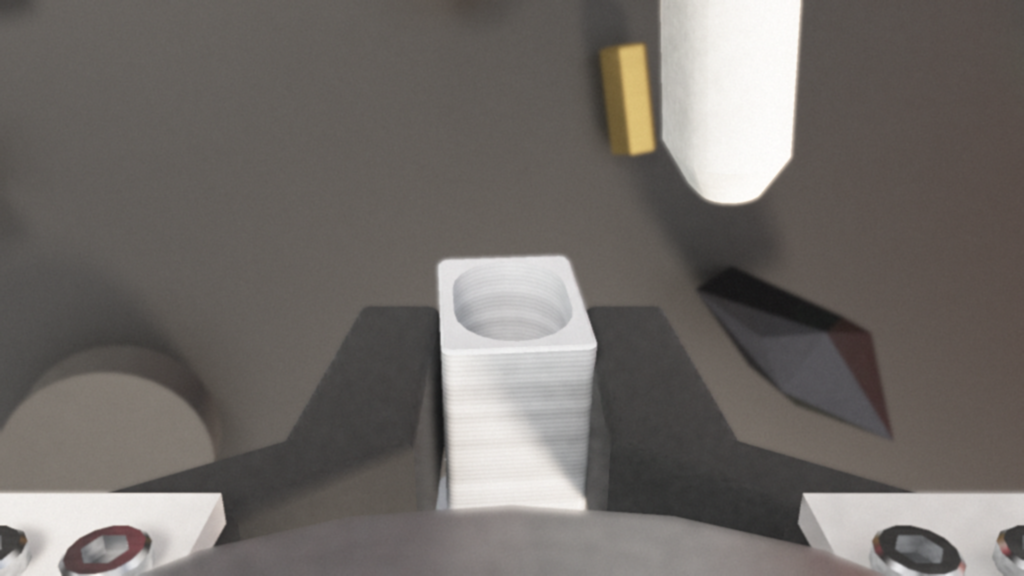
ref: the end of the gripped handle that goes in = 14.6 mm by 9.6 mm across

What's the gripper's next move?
Tilt the gripped handle's tail end 6 degrees right, pivoting on its leading end. Turn it 6 degrees clockwise, as seen from its tail end. Shift the gripped handle 21.1 mm left and 5.4 mm to the far side. Then slide it straight in.
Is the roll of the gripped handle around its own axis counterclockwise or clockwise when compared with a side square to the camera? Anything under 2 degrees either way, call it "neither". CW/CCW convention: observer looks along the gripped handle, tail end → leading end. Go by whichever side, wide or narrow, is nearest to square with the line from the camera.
counterclockwise
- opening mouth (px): [511, 298]
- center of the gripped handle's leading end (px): [723, 184]
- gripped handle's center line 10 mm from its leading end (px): [725, 81]
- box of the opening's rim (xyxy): [452, 262, 572, 341]
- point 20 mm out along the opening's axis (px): [513, 129]
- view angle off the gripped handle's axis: 67 degrees
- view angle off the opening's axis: 60 degrees
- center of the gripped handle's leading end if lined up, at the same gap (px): [513, 153]
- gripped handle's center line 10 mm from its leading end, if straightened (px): [737, 80]
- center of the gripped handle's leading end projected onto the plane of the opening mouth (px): [701, 337]
